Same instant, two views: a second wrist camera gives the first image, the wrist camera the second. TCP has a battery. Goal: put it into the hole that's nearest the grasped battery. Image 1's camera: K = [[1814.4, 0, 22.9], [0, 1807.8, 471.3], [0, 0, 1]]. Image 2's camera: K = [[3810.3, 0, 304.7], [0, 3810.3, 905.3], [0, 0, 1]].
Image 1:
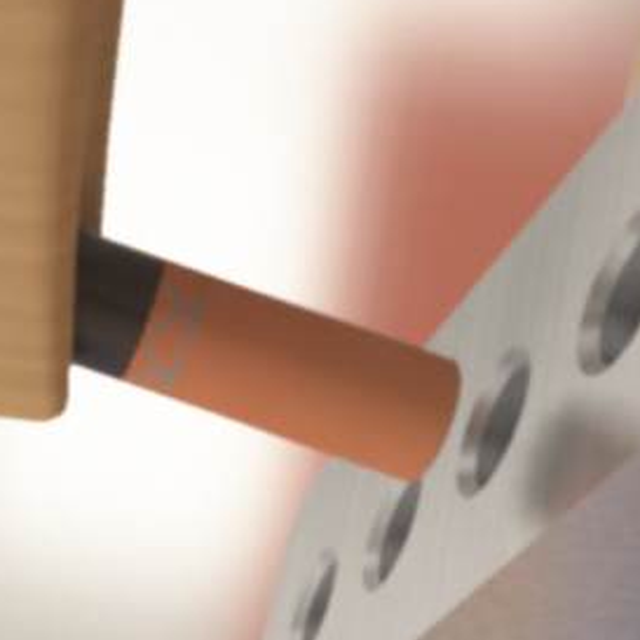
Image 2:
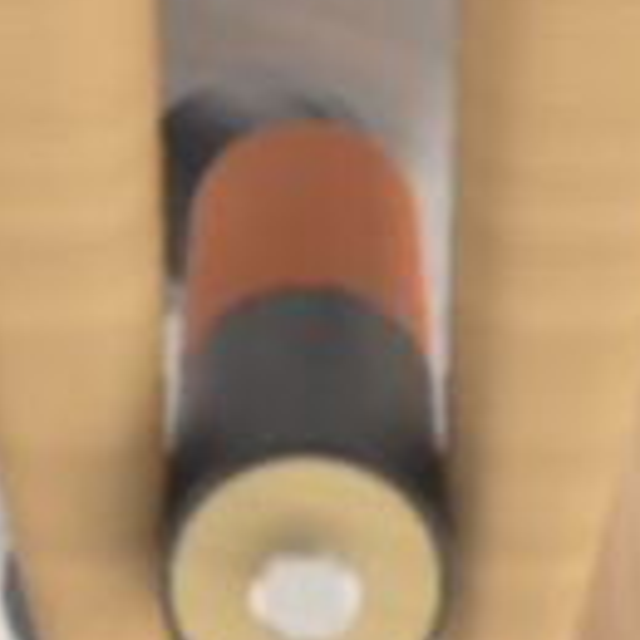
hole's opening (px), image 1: [492, 421]
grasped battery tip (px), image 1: [435, 422]
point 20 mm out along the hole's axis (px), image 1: [262, 340]
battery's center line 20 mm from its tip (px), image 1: [201, 340]
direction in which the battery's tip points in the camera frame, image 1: [0.94, 0.33, 0.06]
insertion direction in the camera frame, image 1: [0.94, 0.33, 0.06]
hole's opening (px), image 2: [246, 201]
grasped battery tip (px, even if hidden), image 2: [305, 230]
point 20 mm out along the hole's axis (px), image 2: [240, 334]
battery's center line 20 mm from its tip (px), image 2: [305, 369]
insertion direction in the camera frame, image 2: [0.00, -0.45, 0.90]
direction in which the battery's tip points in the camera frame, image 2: [0.00, -0.45, 0.90]
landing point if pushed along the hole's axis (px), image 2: [305, 199]
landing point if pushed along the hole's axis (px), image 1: [493, 443]

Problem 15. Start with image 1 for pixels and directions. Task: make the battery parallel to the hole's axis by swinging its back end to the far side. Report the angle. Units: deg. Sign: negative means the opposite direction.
0.0

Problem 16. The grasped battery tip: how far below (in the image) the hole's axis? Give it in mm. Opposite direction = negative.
+1.6

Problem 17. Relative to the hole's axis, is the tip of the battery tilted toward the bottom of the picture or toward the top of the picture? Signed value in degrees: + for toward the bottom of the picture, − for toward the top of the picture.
0.0

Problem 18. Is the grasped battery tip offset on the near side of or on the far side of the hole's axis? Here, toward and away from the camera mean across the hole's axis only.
near side
